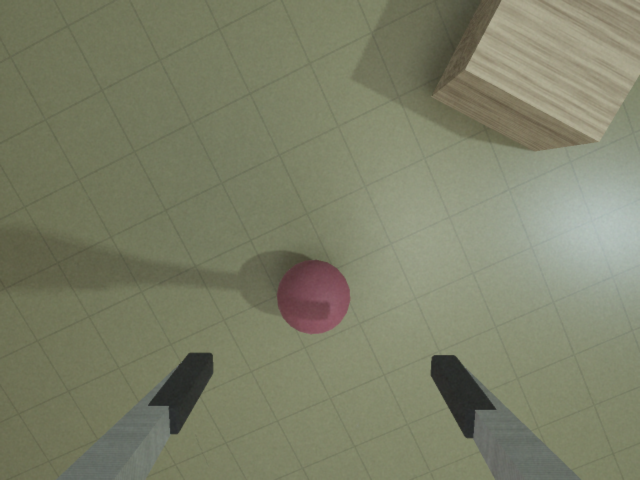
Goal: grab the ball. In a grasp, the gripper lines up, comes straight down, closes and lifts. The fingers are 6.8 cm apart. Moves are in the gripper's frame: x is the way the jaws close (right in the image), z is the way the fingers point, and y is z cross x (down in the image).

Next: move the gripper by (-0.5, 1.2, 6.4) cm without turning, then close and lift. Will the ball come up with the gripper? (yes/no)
no
